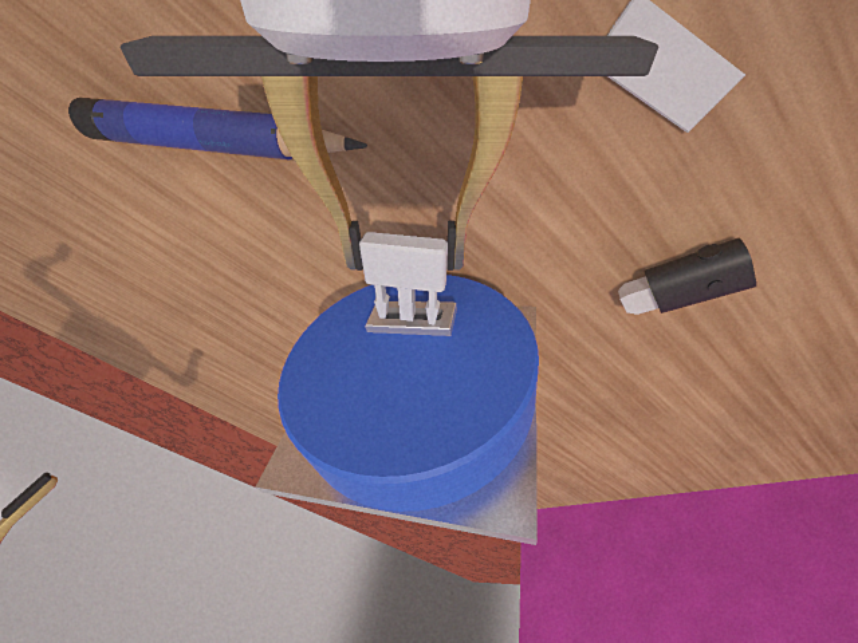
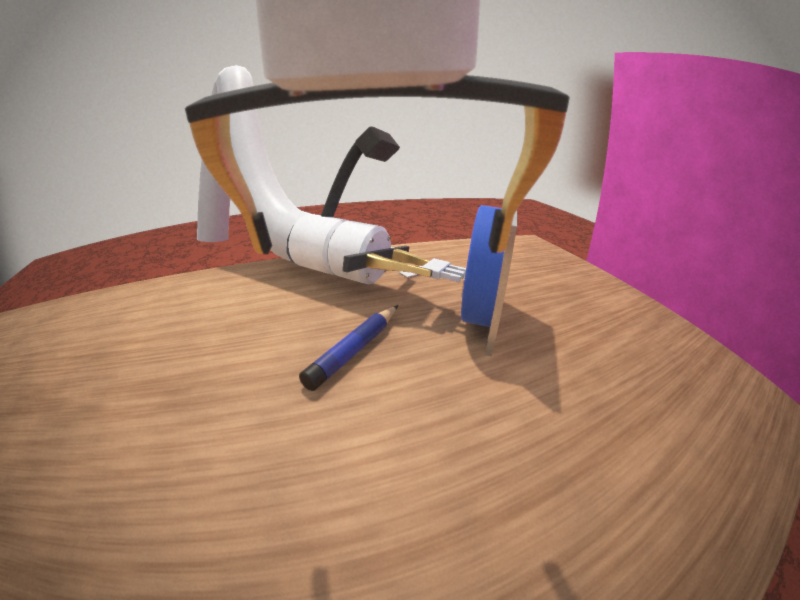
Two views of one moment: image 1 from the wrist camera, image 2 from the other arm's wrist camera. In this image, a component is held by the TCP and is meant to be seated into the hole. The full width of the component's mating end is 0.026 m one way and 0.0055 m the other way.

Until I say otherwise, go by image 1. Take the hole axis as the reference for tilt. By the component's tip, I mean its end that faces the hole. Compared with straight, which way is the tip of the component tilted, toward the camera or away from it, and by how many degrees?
Away from the camera, 4°
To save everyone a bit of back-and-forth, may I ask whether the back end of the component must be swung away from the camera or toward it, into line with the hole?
Away
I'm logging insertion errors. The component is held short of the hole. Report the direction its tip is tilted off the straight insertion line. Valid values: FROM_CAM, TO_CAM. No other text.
FROM_CAM
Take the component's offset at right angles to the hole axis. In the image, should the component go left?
No
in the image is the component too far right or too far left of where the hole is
too far left
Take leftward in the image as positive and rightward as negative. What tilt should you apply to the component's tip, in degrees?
-8°
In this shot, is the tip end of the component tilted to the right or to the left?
It's tilted to the left.
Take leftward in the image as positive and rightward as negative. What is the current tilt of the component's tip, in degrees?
8°
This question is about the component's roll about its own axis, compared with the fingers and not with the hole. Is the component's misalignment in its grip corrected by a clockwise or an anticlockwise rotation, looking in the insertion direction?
Anticlockwise
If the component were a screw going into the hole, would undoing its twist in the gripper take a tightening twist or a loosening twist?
It would take a loosening twist of 10 degrees.
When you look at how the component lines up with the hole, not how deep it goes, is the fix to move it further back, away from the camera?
Yes
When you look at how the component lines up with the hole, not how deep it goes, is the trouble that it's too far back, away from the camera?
No
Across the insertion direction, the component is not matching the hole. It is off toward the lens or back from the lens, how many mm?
Toward the lens, 4 mm.
